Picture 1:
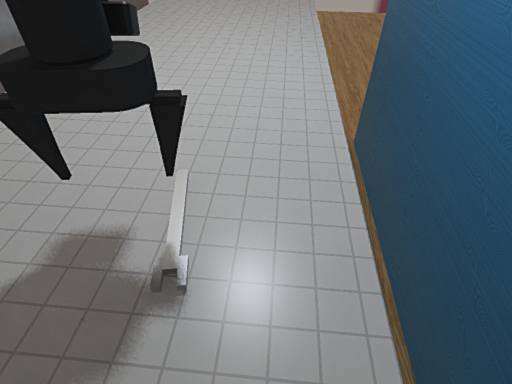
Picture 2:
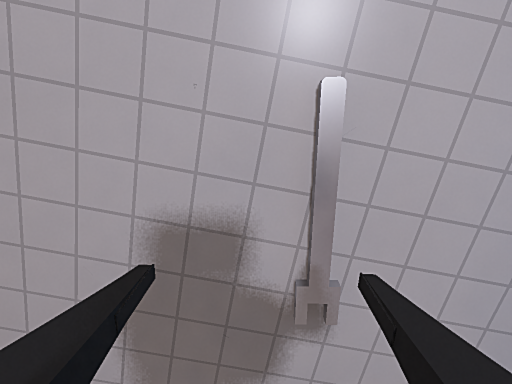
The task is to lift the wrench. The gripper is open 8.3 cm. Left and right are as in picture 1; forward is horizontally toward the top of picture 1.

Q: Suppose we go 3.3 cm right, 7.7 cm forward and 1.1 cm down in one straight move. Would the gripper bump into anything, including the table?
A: No.
